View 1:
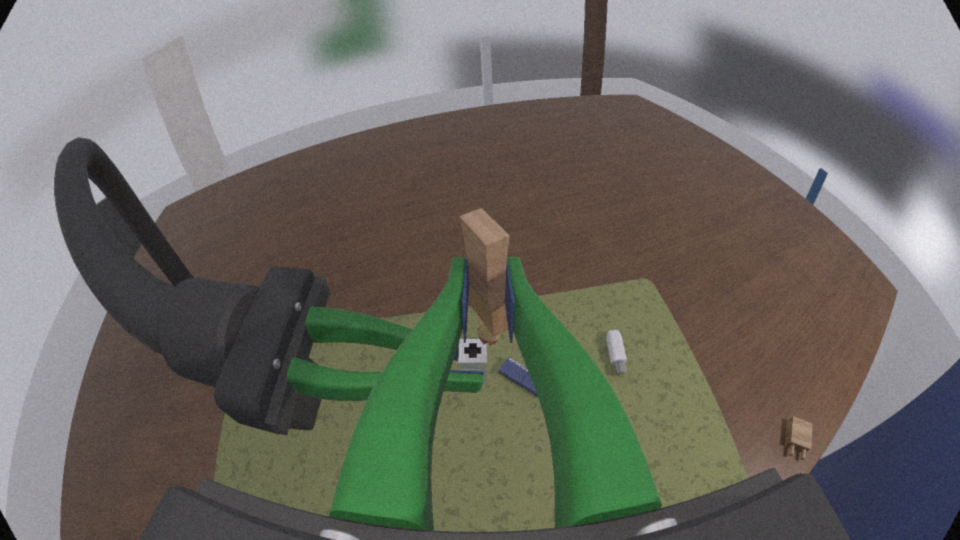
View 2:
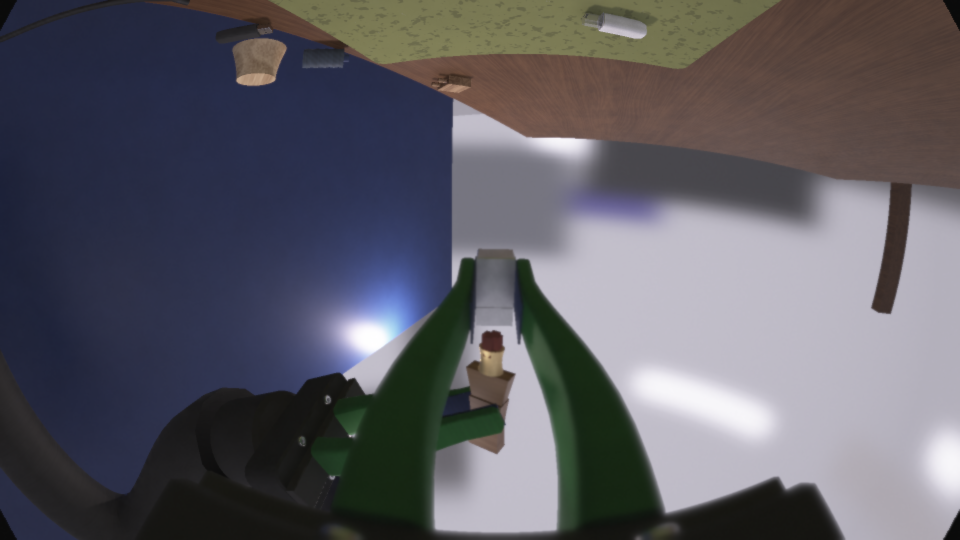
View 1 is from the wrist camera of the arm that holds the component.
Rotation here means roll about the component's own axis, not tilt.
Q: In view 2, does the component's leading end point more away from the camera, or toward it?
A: Toward
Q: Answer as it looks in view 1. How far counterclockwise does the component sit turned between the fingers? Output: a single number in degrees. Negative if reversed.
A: 30
